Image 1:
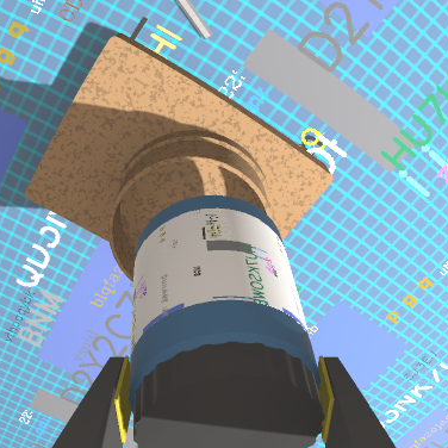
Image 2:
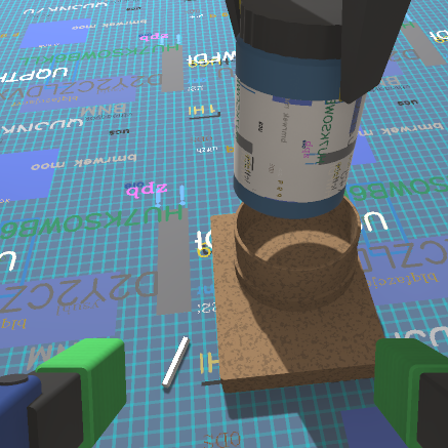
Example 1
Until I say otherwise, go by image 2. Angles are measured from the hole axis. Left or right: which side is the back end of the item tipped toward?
Right

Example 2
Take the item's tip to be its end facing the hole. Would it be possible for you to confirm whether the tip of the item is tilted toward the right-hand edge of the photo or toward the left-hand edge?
It is tilted toward the left-hand edge.

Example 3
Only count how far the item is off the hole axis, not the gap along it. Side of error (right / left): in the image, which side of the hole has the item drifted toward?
Left

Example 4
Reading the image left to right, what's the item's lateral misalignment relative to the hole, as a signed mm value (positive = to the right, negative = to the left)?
-5.8 mm

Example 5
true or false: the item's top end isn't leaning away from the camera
false

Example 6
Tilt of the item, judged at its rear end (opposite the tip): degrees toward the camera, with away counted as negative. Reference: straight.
-9°

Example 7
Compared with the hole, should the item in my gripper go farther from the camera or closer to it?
It should go closer to the camera.

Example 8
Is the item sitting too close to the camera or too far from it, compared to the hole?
Too far
